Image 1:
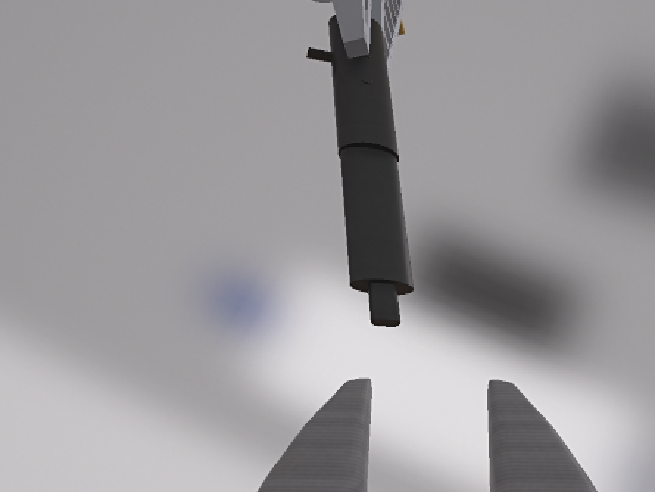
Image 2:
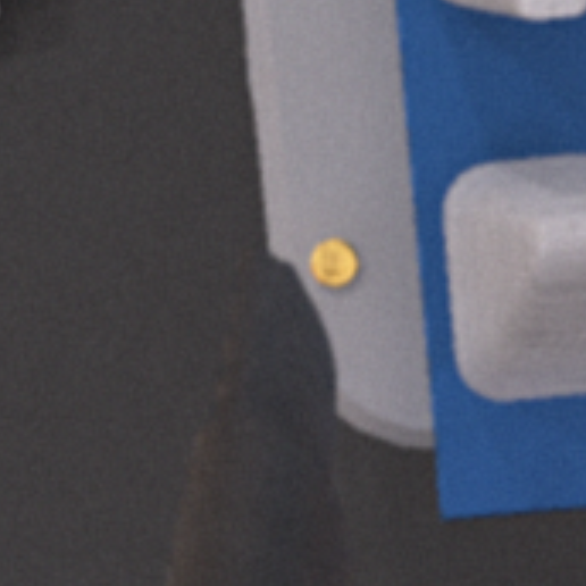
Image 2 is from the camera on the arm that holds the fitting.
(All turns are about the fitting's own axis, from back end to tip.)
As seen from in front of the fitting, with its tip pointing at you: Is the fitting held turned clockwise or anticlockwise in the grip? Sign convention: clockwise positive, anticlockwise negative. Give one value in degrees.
29
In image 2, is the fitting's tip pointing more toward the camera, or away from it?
away
